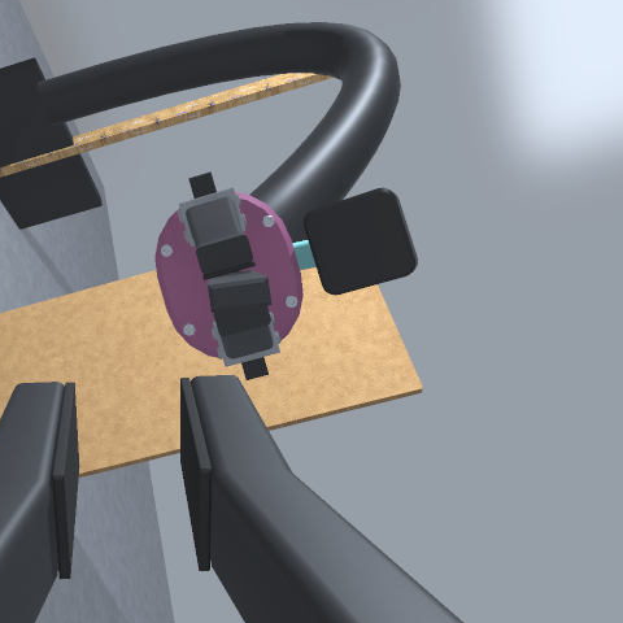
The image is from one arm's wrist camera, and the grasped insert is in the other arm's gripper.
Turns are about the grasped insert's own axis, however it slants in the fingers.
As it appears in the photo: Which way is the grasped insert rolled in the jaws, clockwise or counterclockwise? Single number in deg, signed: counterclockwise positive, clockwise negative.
-8
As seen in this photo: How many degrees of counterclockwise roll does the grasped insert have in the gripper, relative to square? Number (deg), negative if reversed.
-8
